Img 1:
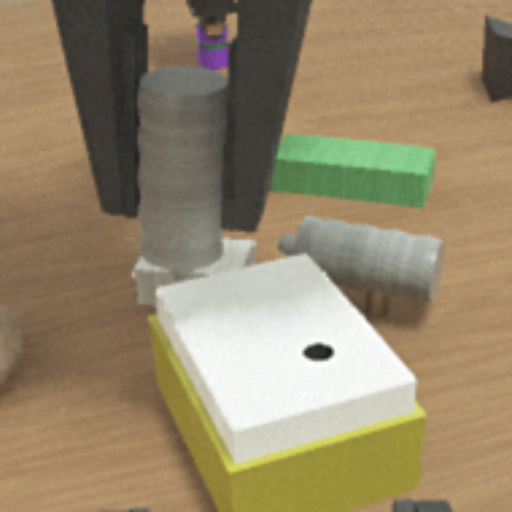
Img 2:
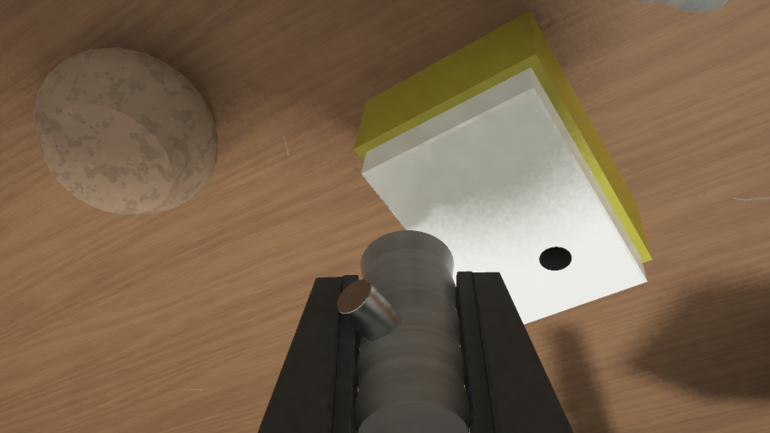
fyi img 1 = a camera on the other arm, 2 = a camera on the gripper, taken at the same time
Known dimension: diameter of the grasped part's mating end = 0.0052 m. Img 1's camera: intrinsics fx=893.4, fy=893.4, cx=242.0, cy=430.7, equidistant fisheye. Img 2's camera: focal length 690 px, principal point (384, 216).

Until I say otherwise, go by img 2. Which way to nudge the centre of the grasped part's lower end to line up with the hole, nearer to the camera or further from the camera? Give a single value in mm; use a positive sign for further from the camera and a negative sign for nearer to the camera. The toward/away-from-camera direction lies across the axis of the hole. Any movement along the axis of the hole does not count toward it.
10.8
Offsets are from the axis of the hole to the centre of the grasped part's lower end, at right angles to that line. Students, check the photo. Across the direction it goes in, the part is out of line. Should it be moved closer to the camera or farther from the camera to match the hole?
Farther
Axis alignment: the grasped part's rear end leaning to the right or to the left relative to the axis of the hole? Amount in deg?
Right, 6°
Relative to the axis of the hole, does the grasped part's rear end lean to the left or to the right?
Right
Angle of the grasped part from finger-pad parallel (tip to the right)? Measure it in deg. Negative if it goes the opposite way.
0
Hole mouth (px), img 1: (318, 352)
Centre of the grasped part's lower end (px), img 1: (180, 276)
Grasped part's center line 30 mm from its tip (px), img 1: (183, 126)
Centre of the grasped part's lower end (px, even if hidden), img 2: (406, 242)
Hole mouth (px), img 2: (555, 258)
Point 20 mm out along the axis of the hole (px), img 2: (565, 341)
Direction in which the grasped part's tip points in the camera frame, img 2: [0.00, -0.62, 0.78]
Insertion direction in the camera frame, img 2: [0.11, -0.62, 0.78]
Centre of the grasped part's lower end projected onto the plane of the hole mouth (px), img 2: (410, 213)
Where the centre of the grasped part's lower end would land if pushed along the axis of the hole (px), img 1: (184, 312)
